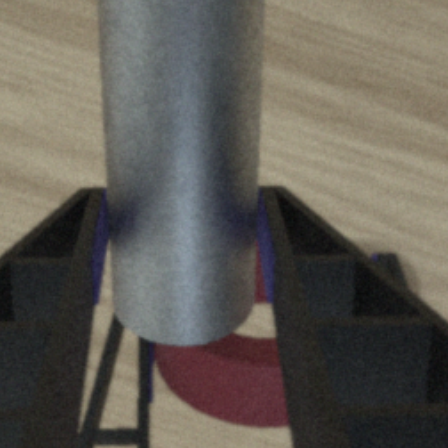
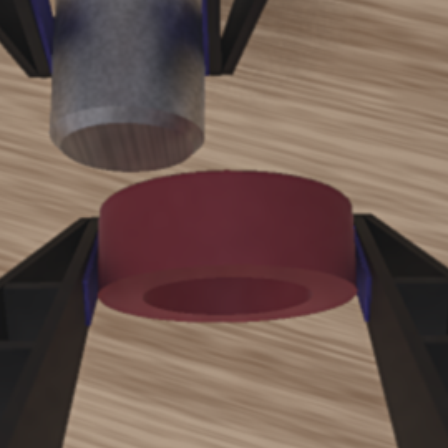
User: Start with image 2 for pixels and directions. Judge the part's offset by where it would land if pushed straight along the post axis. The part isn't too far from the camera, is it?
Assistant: Yes, it is.
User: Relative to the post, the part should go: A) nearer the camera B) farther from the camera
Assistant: A
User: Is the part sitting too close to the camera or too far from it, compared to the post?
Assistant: Too far
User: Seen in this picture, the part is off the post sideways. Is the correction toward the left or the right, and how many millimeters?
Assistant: Toward the left, 12.8 mm
